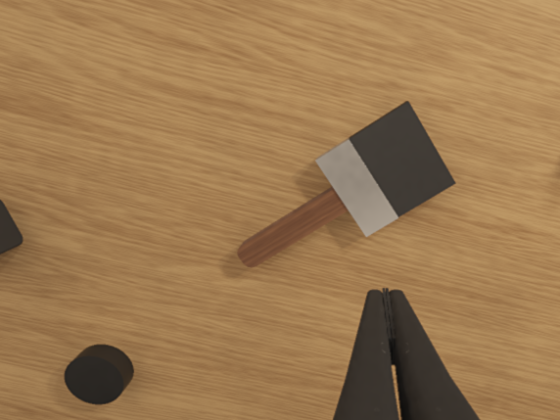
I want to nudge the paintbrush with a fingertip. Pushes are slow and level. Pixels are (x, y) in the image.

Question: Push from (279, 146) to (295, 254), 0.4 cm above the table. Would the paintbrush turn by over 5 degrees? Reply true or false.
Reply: true
